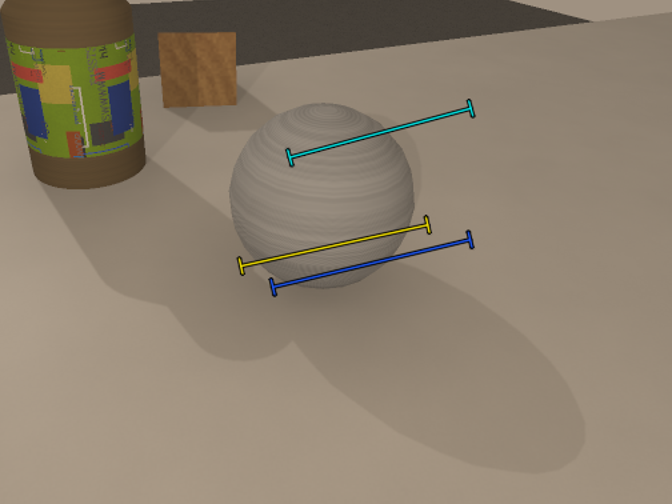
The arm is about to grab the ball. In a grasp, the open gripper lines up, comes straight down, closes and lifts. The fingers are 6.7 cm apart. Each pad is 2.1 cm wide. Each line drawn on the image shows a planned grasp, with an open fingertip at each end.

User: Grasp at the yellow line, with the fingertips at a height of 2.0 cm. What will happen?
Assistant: It's held firmly, and lifts cleanly.
